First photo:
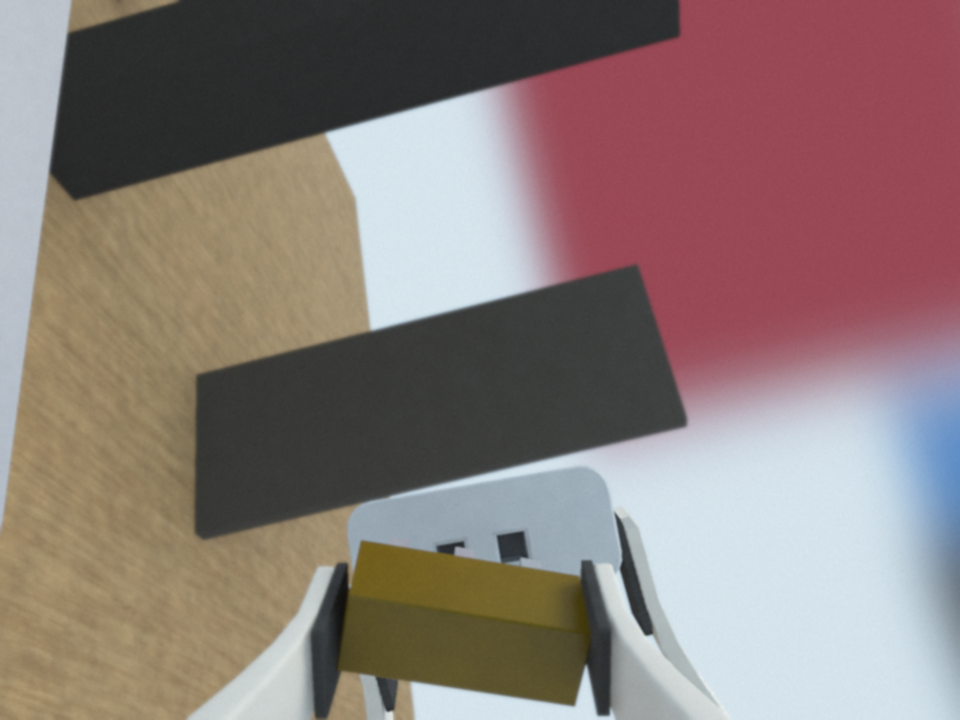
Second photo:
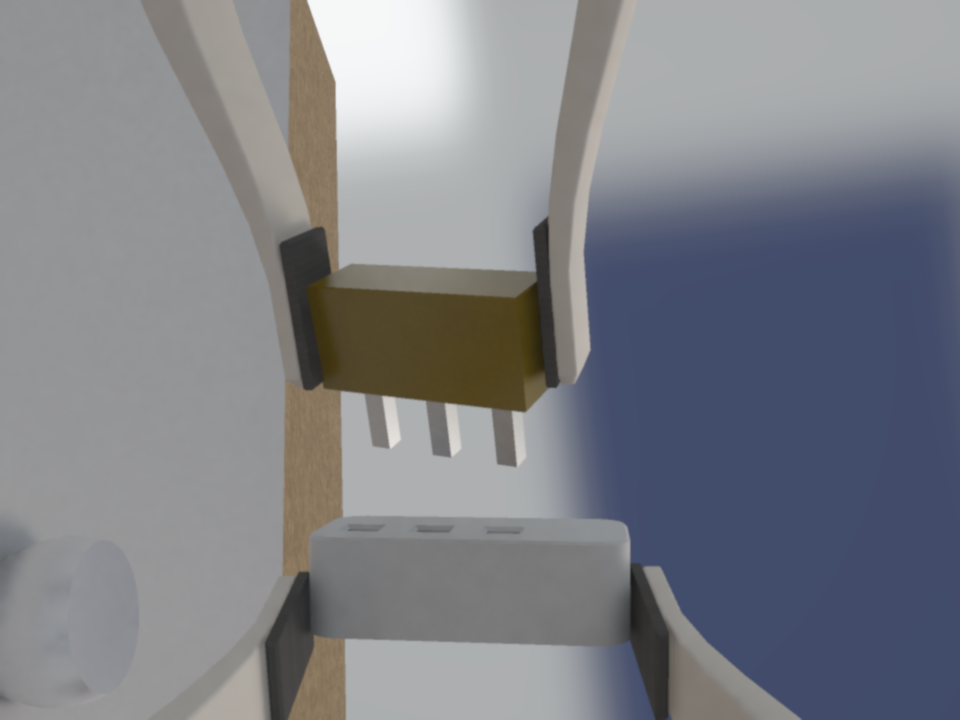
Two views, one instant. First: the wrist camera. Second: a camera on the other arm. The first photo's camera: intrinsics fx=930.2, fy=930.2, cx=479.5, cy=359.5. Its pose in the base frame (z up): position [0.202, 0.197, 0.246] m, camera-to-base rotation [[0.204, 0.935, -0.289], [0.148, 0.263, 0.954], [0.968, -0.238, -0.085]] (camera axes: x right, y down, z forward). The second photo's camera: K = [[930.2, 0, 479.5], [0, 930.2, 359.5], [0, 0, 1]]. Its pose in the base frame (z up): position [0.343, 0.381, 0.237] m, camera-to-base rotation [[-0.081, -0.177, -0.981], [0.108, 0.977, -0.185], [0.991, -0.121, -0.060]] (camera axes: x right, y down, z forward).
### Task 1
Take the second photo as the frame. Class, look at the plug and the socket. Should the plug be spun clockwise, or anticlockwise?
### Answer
anticlockwise
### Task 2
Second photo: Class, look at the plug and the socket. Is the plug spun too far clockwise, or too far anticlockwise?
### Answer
clockwise
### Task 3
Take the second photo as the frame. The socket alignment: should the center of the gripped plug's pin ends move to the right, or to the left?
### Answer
Left
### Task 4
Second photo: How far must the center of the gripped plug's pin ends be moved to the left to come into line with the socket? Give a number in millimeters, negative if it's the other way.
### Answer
+2.7
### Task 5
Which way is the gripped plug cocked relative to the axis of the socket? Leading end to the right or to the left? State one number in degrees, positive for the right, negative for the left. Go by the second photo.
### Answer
+6
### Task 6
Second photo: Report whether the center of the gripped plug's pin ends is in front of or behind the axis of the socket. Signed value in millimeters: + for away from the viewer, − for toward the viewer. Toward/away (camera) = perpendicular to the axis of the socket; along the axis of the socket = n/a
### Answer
+0.3
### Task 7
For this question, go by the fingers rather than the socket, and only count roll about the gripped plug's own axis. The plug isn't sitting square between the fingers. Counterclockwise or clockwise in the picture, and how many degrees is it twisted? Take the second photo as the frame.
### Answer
Clockwise, 12°
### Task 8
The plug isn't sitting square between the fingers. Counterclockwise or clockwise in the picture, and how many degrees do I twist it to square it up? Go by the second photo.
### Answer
Counterclockwise, 12°
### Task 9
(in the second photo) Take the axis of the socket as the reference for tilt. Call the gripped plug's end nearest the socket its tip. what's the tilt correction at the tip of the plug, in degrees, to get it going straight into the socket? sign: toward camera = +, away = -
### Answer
+22°
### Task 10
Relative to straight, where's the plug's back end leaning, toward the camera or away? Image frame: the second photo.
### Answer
It's leaning toward the camera.
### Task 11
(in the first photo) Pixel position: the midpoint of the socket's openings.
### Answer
(452, 557)
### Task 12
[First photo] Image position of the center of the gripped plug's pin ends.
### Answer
(463, 557)
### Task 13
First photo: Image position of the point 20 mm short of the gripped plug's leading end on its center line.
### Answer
(464, 615)
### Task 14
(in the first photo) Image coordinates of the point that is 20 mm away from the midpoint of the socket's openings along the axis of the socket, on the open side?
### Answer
(448, 567)
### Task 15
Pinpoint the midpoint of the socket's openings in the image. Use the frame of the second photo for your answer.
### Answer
(431, 528)
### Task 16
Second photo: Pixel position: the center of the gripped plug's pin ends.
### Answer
(447, 451)
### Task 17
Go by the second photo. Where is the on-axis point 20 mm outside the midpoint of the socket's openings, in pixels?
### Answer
(431, 409)
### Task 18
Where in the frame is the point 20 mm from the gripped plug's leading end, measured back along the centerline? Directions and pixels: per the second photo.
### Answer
(433, 341)
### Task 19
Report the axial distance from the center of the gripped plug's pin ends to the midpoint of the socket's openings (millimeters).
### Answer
12.9
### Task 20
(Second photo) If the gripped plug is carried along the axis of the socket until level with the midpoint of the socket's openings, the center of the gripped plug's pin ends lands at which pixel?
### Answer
(447, 528)
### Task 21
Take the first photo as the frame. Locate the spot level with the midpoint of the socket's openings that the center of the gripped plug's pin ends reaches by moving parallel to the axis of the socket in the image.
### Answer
(464, 552)
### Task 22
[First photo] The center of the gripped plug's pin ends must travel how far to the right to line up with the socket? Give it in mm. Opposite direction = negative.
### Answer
-2.4
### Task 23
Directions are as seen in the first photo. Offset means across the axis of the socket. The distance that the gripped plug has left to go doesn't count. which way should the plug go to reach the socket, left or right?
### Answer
left
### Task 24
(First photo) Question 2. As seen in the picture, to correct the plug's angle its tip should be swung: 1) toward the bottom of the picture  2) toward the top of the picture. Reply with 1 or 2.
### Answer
1
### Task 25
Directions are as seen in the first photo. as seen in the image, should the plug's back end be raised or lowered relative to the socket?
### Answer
it should be raised.
